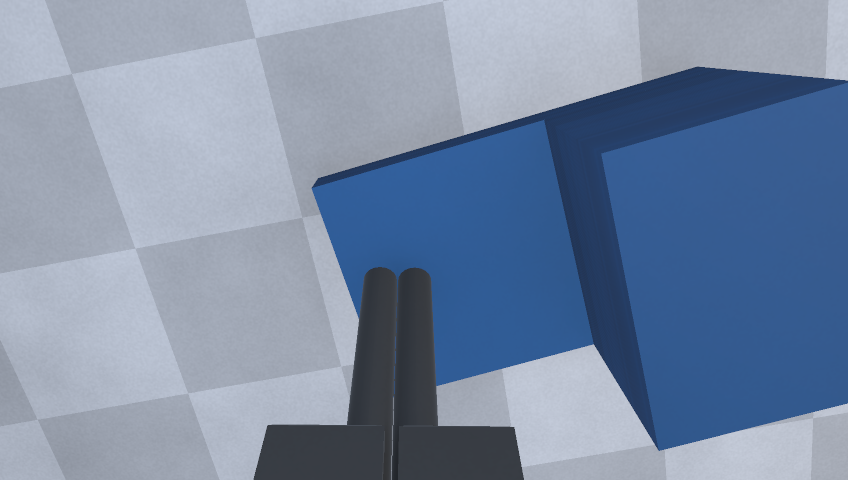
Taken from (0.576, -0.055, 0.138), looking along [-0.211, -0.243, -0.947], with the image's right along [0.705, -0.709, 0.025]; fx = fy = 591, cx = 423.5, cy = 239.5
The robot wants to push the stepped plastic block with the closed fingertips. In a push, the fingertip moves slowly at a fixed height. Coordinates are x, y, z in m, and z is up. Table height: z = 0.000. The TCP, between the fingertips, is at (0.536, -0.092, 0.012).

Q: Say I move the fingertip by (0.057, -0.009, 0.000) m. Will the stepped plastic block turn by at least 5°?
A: Yes.
